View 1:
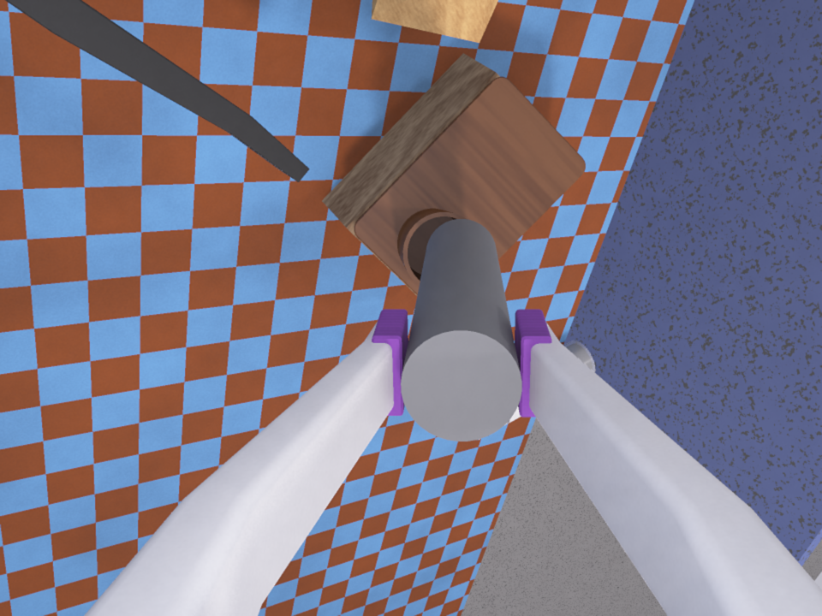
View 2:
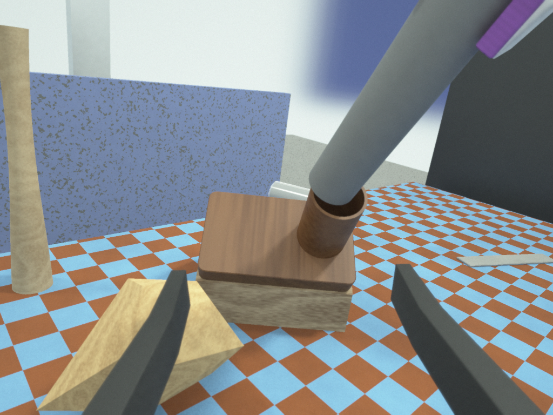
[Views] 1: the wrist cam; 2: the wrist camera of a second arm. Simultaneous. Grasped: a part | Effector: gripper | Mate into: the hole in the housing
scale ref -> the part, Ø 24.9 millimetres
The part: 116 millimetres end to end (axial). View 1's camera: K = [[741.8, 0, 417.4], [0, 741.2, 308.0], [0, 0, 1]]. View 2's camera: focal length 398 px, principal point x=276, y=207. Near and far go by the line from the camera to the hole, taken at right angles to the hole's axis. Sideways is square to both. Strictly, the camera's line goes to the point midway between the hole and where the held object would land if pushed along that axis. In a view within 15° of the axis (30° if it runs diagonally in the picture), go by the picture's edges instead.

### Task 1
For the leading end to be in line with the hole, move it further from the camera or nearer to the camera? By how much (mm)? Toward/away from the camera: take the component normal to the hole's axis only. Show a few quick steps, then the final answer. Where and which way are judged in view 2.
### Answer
Leading end at x=331, y=184, hole at x=339, y=194
Gap along the axis ≈ 2.6 mm
Pushed straight in, it lands at x=330, y=187
Its miss has a component of 3.8 px further from the camera
Scale that way ≈ 1.56 px/mm
Offset = 3.8 / 1.56 = 2.4 mm
Final answer: 2.4 mm nearer

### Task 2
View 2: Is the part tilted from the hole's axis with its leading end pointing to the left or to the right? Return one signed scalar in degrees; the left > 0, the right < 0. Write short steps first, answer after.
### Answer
Leading end at x=331, y=184
50 mm back along its center line: x=384, y=112
If it were straight, that would be at x=361, y=109
The difference has a component of 23.1 px to the right
At about 2.53 px/mm, that's 23.1 / 2.53 = 9.1 mm
Its rear end leans asin(9.1 / 50) = 10° that way, so its leading end points to the left
Final answer: 10

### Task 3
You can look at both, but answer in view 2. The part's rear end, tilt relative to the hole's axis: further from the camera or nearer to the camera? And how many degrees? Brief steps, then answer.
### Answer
Leading end at x=331, y=184
50 mm back along its center line: x=384, y=112
If it were straight, that would be at x=361, y=109
The difference has a component of 6.4 px further from the camera
At about 1.67 px/mm, that's 6.4 / 1.67 = 3.8 mm
Its rear end leans asin(3.8 / 50) = 4° that way, so its leading end points nearer to the camera
Final answer: 4 deg further

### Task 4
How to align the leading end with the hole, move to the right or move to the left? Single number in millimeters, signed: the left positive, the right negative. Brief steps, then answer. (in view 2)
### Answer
Leading end at x=331, y=184, hole at x=339, y=194
Gap along the axis ≈ 2.6 mm
Pushed straight in, it lands at x=330, y=187
Its miss has a component of 10.7 px to the left
Scale that way ≈ 2.0 px/mm
Offset = 10.7 / 2.0 = 5.4 mm
Final answer: -5.4
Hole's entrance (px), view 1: x=443, y=253
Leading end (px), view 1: x=461, y=253
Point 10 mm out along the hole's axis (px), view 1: x=447, y=255
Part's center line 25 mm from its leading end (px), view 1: x=461, y=271
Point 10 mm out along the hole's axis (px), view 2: x=344, y=182
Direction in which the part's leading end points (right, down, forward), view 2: [-0.31, 0.52, 0.79]
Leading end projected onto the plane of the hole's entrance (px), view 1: x=460, y=252
